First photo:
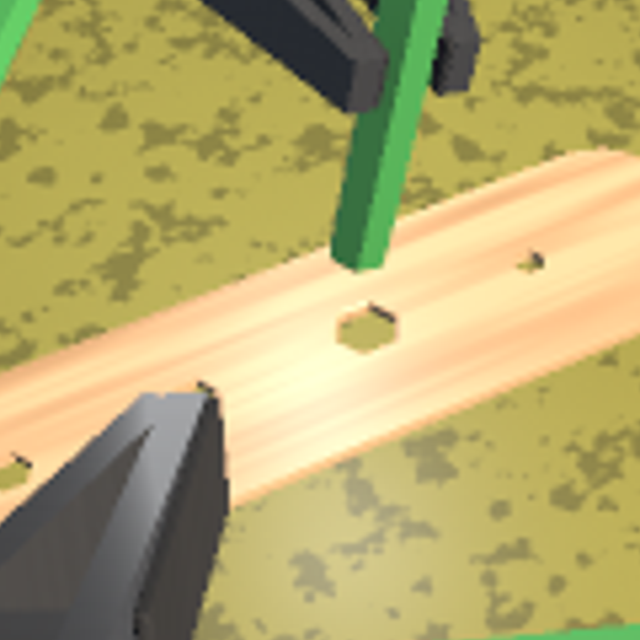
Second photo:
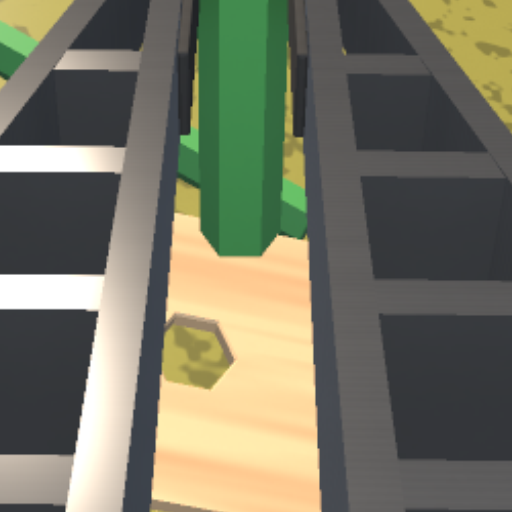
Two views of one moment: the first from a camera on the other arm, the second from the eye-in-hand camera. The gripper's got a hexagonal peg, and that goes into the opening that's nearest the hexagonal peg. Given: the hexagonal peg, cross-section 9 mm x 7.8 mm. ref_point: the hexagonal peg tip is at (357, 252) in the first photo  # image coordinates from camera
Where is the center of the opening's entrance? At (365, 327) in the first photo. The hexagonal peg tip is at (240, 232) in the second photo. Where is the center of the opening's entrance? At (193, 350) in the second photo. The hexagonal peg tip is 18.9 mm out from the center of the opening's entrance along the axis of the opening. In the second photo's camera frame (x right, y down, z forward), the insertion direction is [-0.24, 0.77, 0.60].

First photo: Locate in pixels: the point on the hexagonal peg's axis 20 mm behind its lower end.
(381, 145)
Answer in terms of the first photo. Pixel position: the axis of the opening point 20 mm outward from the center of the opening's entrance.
(353, 231)
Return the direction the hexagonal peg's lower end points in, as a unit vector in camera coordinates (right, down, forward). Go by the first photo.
[-0.23, 0.61, 0.76]
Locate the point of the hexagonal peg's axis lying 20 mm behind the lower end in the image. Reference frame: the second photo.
(242, 88)
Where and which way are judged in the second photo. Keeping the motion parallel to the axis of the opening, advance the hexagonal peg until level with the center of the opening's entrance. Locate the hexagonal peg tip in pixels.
(203, 330)
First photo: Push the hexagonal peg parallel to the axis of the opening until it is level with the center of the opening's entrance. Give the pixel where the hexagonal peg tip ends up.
(368, 342)
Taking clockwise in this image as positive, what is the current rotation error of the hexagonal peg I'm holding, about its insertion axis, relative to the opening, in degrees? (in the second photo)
-3°
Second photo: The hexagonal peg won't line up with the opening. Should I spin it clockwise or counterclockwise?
Spin it 3° clockwise.
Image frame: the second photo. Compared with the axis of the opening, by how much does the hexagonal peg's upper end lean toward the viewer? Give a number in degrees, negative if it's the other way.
-3
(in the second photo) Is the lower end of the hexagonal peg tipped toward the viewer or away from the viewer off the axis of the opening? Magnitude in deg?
3 degrees toward
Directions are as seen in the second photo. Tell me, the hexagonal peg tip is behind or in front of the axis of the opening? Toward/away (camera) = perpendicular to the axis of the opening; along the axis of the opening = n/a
Behind
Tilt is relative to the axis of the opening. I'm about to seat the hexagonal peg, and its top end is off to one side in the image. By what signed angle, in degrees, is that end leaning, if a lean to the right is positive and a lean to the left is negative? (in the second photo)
-14°
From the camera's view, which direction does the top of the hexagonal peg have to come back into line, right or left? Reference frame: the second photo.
Right
